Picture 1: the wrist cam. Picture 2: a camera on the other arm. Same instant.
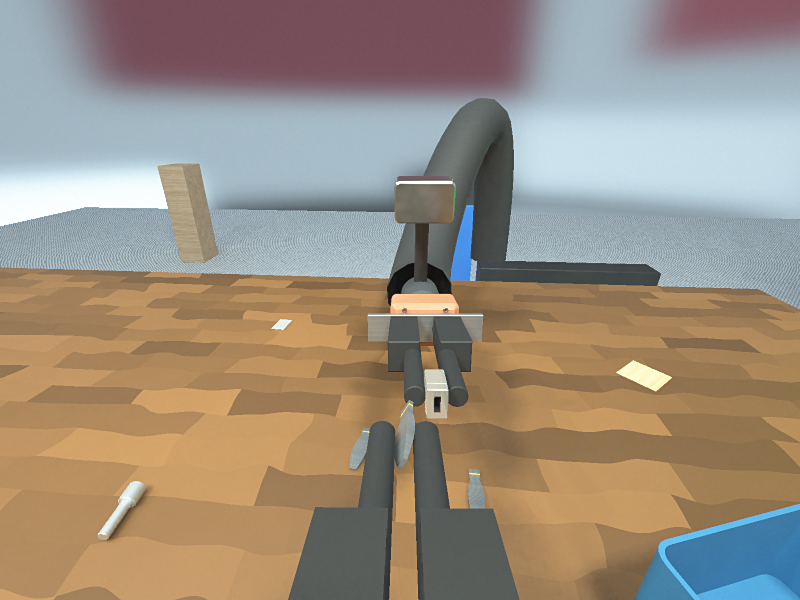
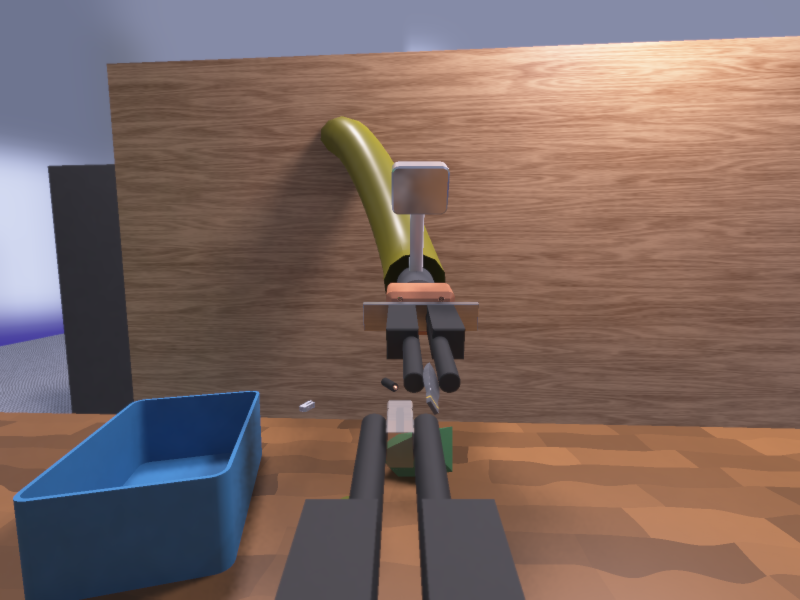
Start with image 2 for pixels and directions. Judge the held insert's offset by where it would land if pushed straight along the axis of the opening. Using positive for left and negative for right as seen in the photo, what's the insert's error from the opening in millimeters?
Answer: -15.6 mm
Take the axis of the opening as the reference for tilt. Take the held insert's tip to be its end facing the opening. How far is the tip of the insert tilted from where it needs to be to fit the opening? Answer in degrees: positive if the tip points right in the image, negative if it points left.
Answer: -3°
